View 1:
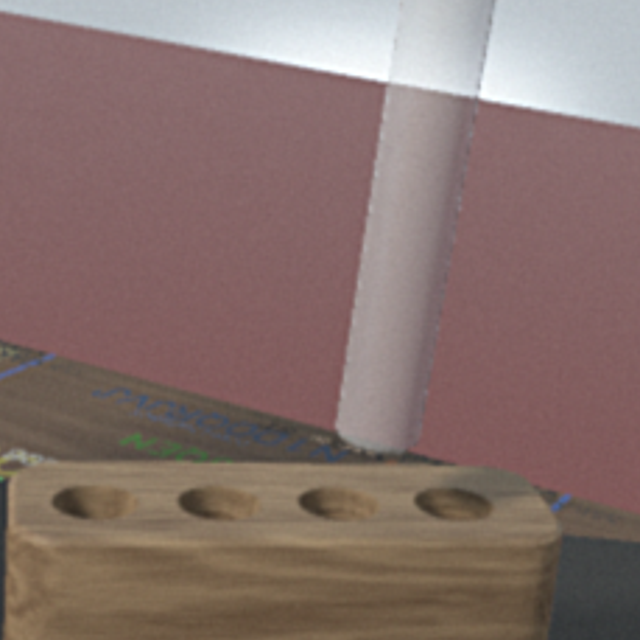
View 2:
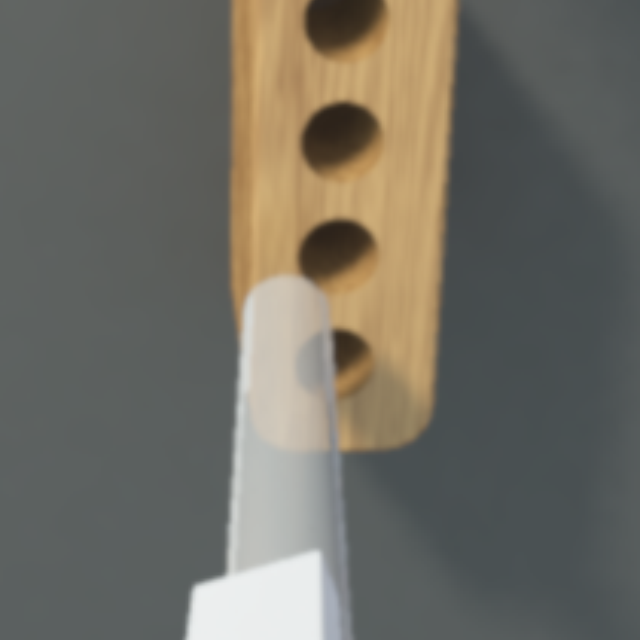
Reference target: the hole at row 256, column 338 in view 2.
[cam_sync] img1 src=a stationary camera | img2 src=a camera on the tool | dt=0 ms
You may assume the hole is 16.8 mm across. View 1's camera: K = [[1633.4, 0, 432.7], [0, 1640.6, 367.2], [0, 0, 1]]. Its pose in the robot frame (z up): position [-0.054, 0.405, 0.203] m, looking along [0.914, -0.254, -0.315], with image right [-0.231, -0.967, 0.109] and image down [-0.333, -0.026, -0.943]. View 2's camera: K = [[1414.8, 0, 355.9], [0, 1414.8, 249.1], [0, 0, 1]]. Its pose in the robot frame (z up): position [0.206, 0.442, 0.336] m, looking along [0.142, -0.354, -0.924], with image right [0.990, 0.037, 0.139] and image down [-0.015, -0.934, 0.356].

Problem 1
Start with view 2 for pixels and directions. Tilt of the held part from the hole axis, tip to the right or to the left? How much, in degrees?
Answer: Right, 6 deg
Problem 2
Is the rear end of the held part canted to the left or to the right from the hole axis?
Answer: Left
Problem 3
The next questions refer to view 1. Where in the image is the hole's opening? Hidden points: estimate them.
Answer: (338, 503)
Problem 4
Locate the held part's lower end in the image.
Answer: (377, 436)
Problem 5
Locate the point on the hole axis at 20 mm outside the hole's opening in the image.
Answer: (347, 410)
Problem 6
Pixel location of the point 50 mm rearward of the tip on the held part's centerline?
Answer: (417, 188)
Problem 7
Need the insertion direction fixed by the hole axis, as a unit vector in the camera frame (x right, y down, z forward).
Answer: [-0.11, 0.94, 0.32]
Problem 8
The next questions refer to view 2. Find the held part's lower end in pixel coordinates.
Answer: (286, 312)
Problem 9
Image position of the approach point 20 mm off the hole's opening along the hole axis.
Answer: (351, 294)
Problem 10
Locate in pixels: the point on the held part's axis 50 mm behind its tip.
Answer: (287, 447)
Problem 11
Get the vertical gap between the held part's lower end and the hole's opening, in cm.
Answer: 1.95 cm
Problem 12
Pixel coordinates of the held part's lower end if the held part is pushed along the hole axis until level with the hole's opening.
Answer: (277, 273)
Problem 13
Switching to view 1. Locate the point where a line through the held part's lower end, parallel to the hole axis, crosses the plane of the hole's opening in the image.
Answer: (367, 529)
